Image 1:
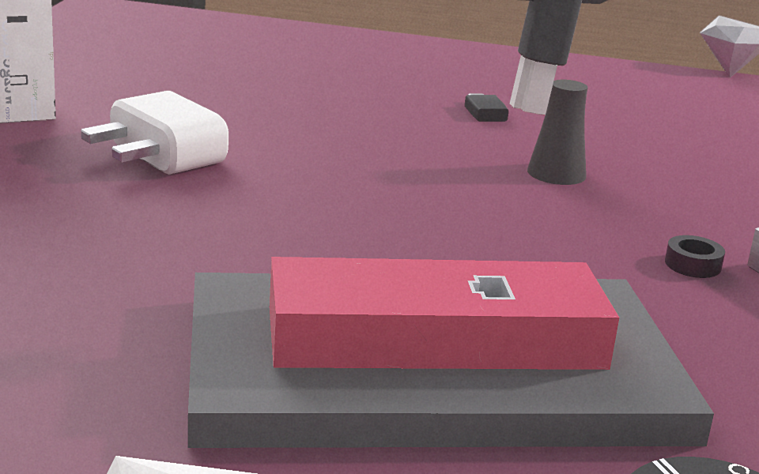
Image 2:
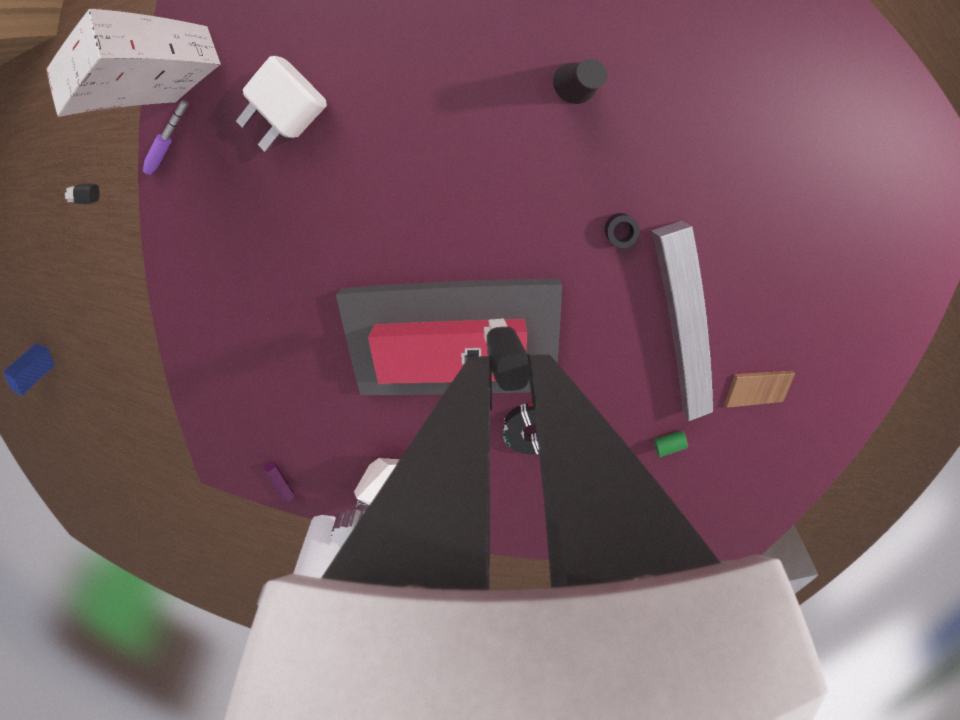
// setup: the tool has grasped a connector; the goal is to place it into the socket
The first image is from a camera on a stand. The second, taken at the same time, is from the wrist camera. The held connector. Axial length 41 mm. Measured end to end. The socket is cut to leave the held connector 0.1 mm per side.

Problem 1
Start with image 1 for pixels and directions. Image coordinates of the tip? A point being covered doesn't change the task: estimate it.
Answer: x=529, y=109

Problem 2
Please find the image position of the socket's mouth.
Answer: x=494, y=287

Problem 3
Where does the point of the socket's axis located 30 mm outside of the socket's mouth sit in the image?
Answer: x=507, y=186

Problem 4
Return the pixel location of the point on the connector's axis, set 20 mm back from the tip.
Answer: x=545, y=42

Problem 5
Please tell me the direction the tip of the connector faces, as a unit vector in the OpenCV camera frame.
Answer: [-0.20, 0.94, 0.29]

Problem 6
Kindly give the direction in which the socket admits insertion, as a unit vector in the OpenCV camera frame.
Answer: [-0.08, 0.91, 0.42]

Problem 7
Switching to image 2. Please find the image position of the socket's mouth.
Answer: x=473, y=358

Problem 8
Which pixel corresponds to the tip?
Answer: x=496, y=331

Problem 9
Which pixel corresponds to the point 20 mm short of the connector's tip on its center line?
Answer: x=503, y=349

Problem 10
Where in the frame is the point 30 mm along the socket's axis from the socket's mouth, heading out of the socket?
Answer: x=471, y=389

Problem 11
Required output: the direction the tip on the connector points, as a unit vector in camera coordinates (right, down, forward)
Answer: [-0.11, -0.42, 0.90]

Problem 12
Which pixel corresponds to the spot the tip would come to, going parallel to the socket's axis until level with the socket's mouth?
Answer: x=495, y=296

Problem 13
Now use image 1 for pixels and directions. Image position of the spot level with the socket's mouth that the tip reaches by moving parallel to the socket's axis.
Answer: x=513, y=229

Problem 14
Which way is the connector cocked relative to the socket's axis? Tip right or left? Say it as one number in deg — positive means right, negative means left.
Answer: -6

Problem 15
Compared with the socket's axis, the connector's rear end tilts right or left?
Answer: right

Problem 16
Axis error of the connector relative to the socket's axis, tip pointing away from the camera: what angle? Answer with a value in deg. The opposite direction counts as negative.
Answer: -9

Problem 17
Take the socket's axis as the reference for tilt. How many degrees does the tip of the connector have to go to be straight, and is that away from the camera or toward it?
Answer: 9°, away from the camera

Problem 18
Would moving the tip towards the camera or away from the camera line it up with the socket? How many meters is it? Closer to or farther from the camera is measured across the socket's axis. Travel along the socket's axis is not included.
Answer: towards, 0.0409 m

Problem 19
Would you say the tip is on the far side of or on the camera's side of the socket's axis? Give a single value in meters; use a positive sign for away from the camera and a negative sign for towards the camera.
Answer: 0.0409
